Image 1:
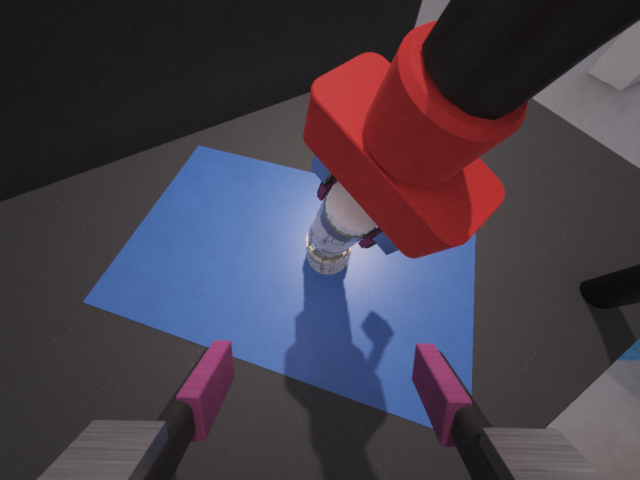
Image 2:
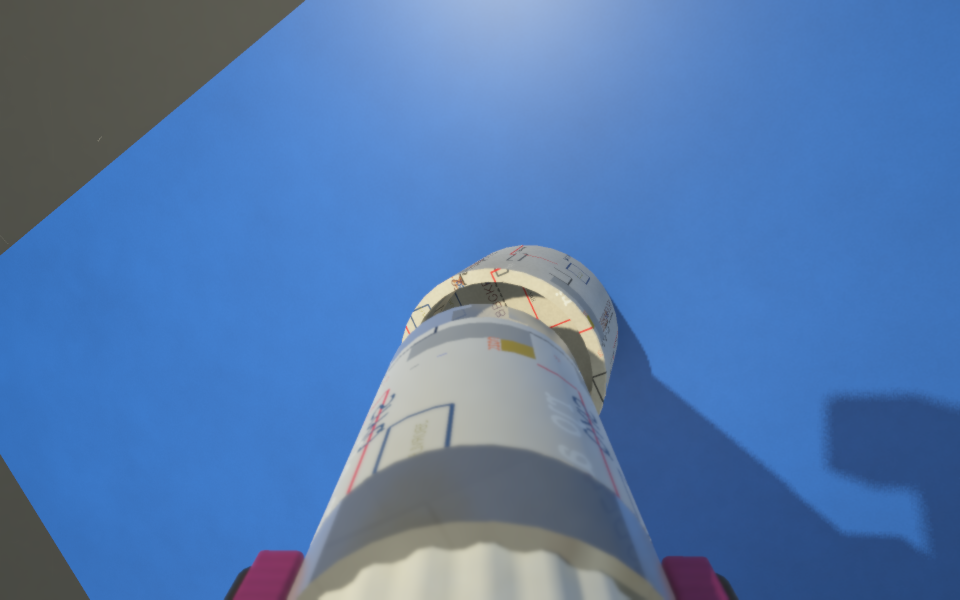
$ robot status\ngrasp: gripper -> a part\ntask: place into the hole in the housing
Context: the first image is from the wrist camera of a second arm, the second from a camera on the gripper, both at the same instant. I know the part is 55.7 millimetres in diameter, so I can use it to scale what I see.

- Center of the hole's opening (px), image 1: (329, 241)
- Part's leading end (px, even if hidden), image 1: (329, 236)
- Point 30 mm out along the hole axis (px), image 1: (330, 230)
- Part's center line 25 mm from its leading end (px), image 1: (333, 230)
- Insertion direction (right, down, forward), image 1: [0.00, 0.45, 0.90]
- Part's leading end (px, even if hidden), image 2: (483, 397)
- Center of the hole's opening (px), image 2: (497, 373)
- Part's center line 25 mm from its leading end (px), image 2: (482, 438)
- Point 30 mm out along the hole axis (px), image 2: (468, 413)
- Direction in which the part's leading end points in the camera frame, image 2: [0.02, -0.25, 0.97]
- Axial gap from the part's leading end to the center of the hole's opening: 15.9 mm
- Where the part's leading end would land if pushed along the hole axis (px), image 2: (497, 377)
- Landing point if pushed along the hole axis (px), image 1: (328, 241)
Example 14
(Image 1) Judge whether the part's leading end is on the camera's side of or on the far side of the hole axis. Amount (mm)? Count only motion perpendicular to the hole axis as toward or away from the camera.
1.0 mm to the camera's side
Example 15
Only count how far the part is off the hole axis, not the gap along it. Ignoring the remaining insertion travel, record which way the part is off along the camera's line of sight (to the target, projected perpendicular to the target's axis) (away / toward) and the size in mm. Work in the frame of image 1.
Toward, 1.0 mm
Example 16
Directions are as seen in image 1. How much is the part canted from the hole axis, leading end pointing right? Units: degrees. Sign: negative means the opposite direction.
-12
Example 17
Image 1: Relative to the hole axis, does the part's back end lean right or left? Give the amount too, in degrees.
12 degrees right
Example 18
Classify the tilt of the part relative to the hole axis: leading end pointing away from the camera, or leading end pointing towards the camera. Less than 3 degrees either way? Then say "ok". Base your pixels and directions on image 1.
Away
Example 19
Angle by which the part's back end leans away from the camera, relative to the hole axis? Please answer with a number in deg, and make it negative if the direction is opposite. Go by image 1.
-11
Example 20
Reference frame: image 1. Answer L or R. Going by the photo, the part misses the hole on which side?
L
